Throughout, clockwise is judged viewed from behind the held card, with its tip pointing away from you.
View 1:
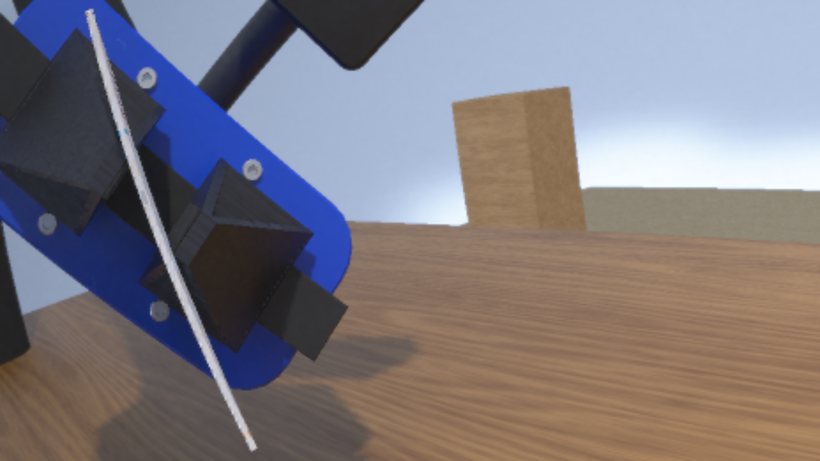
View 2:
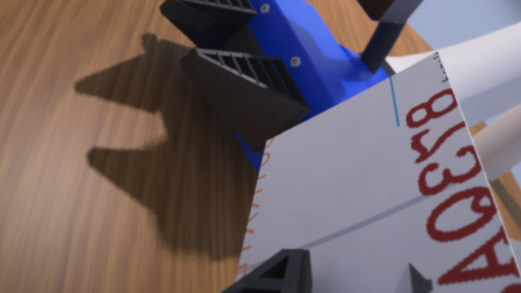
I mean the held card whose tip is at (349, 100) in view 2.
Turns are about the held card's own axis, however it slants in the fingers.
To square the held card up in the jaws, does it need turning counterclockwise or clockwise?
Clockwise
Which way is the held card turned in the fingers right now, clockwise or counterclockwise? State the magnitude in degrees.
31° counterclockwise
